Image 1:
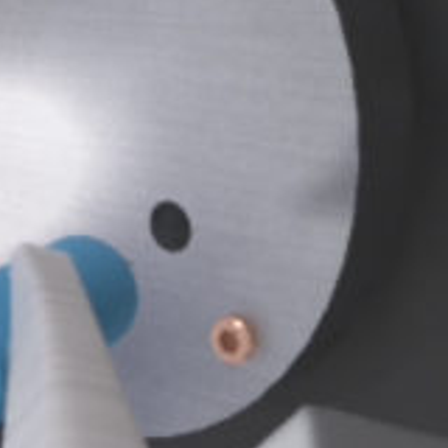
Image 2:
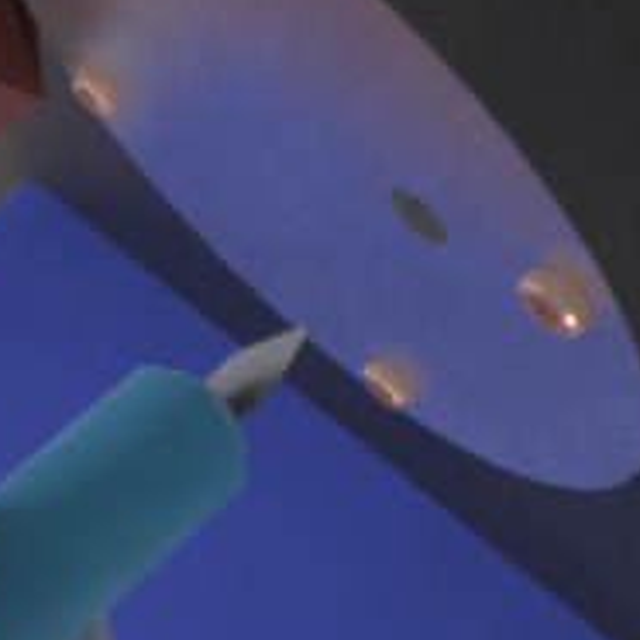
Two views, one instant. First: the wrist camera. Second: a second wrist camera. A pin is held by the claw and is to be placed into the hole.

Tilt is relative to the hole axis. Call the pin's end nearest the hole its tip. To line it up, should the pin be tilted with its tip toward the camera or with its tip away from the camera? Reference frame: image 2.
Tilt it 19.8° with its tip toward the camera.
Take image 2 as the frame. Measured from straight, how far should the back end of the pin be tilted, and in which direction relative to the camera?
19.8°, away from the camera
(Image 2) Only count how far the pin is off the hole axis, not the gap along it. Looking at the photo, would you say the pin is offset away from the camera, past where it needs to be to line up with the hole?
No
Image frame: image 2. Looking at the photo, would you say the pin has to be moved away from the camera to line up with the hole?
Yes
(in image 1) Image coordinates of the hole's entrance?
(170, 226)
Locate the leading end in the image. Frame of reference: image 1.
(131, 264)
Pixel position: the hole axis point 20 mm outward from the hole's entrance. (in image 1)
(68, 262)
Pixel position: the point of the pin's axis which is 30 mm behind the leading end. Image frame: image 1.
(28, 324)
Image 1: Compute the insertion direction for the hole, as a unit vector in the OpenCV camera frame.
[0.72, -0.29, 0.64]
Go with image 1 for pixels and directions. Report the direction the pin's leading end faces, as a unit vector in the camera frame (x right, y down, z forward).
[0.44, -0.27, 0.86]
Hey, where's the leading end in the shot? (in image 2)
(303, 330)
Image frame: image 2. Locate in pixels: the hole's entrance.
(417, 216)
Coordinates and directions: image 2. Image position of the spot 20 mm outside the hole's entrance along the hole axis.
(267, 369)
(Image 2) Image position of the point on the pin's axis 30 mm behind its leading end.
(68, 533)
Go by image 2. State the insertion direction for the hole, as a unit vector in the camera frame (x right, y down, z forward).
[0.70, -0.71, 0.01]
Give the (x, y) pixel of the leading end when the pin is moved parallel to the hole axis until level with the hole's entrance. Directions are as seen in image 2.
(437, 193)
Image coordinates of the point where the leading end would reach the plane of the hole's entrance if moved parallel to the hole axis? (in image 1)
(217, 233)
